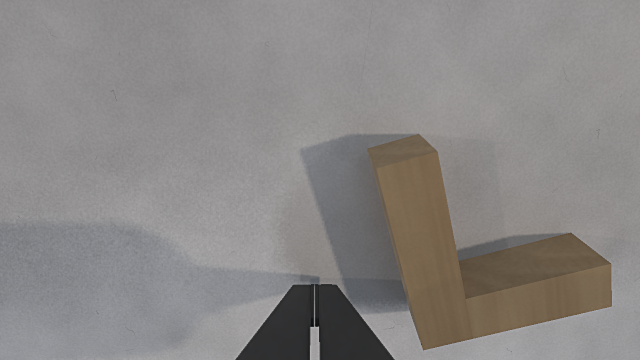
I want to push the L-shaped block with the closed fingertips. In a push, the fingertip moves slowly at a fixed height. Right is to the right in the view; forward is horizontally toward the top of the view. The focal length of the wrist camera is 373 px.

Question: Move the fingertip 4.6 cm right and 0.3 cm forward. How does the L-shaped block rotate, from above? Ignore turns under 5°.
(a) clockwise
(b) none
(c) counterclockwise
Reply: c

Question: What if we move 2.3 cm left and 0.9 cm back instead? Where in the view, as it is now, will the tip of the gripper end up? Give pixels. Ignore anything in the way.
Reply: (255, 307)
